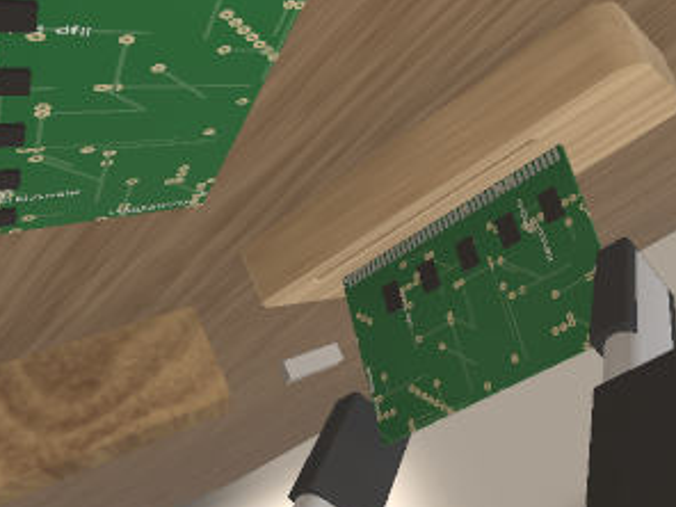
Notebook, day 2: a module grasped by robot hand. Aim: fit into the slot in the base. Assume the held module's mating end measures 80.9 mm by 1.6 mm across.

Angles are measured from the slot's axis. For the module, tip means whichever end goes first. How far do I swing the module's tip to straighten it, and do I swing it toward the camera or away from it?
10°, toward the camera
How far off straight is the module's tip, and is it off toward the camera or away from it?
10°, away from the camera
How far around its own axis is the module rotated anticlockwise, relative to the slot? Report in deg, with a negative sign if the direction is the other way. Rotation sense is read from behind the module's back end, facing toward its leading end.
2
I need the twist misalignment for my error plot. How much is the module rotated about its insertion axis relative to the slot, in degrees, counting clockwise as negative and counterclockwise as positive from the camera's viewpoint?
2°
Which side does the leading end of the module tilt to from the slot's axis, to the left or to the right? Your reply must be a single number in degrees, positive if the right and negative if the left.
8
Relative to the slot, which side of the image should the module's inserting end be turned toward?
Left
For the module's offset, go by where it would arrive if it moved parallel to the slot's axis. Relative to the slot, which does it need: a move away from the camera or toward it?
away
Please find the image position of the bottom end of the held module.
(443, 216)
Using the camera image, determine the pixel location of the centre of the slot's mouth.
(417, 215)
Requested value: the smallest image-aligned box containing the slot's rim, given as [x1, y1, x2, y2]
[312, 140, 535, 280]
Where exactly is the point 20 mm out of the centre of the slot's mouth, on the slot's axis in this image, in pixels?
(447, 278)
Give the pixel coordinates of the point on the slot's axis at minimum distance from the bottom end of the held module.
(423, 229)
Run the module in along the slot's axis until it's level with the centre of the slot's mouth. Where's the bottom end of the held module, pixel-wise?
(437, 203)
